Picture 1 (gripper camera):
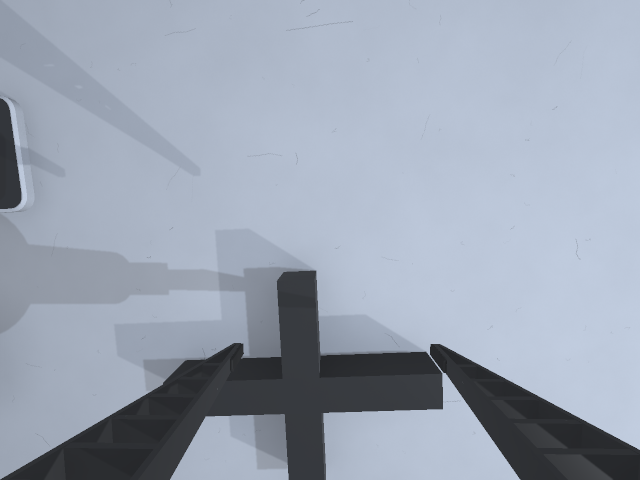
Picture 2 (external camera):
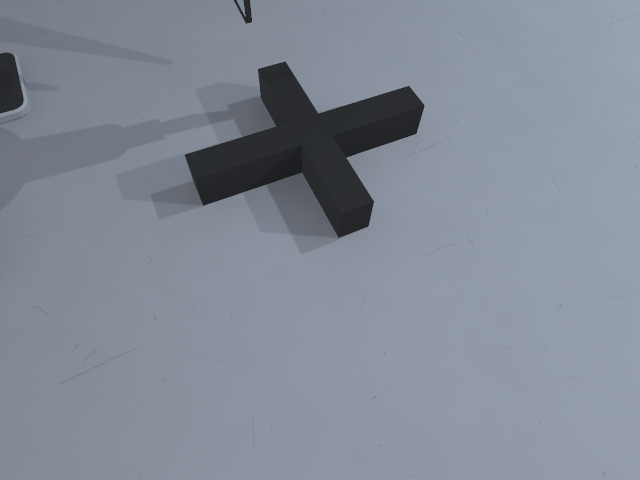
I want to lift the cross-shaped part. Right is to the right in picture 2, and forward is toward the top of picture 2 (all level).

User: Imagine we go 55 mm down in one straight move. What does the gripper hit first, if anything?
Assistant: Nothing
